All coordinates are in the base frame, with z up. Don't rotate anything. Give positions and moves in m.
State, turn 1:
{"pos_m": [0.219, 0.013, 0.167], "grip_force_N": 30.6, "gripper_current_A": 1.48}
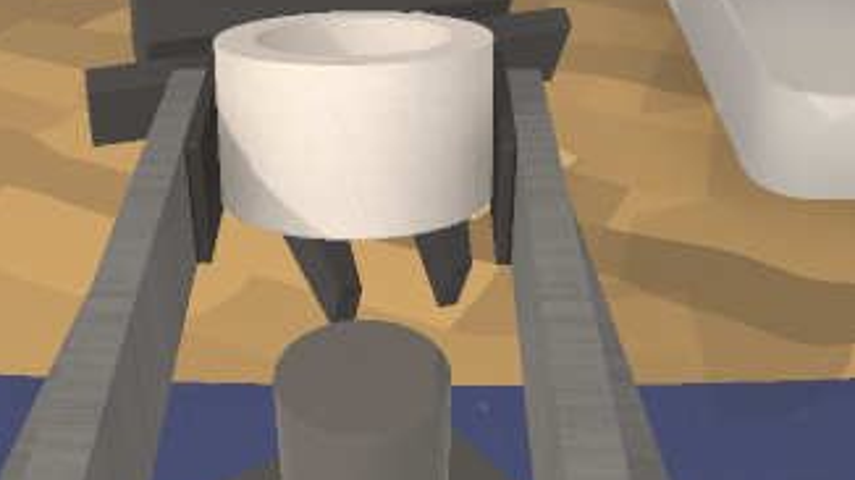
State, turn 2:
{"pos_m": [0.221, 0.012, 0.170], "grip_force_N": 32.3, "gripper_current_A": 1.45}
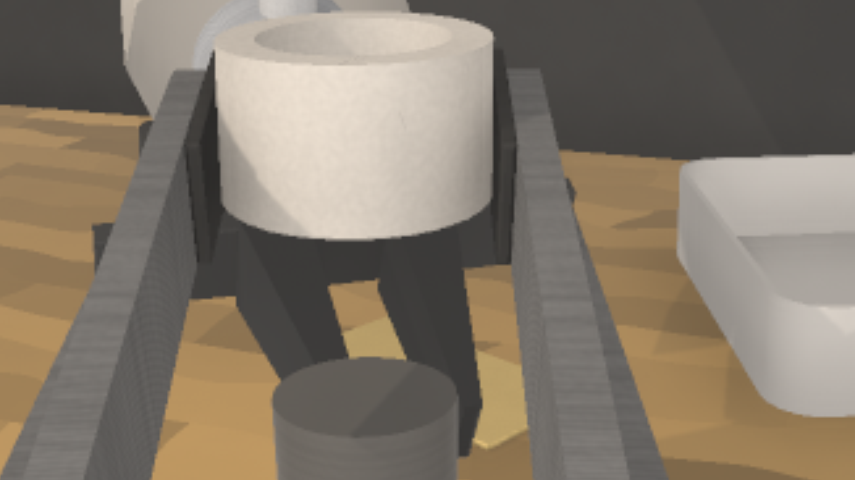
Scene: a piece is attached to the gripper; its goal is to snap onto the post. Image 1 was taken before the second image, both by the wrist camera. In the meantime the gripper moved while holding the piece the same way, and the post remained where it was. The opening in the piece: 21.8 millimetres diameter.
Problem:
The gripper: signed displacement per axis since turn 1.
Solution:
[0.002, -0.001, 0.003]
